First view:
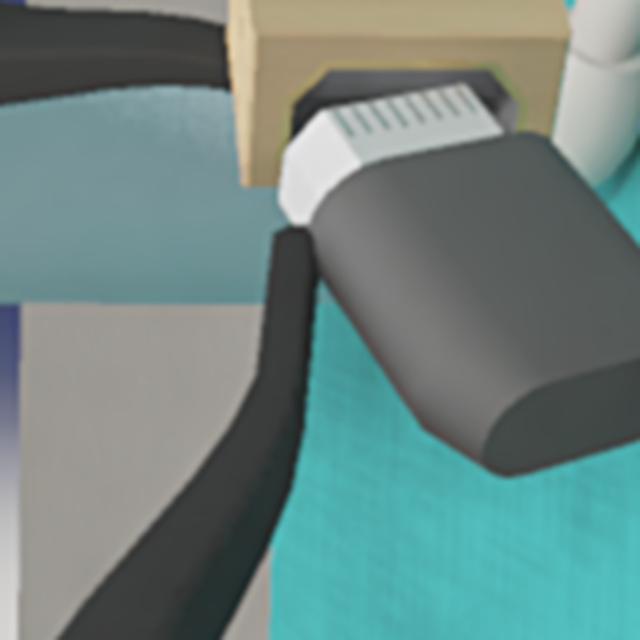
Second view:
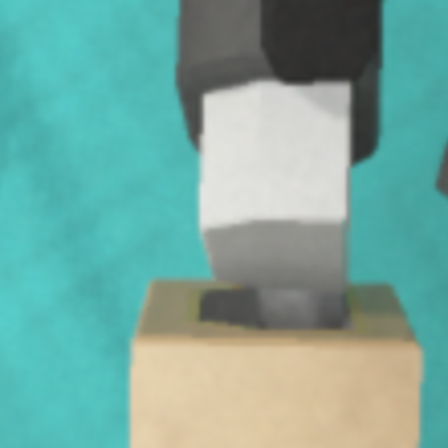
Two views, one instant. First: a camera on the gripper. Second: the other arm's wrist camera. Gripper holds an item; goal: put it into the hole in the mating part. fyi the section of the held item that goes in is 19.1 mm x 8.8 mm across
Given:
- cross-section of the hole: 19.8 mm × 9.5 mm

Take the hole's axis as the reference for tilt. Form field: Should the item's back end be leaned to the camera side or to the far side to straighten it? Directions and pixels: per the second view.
The back end should be leaned 20° to the camera side.

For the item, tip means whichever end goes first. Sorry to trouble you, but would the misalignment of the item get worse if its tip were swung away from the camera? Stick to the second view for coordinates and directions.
No

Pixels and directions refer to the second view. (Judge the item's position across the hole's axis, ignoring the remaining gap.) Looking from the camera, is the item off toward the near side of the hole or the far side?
Near side

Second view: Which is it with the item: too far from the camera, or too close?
Too close to the camera, 2.1 mm.
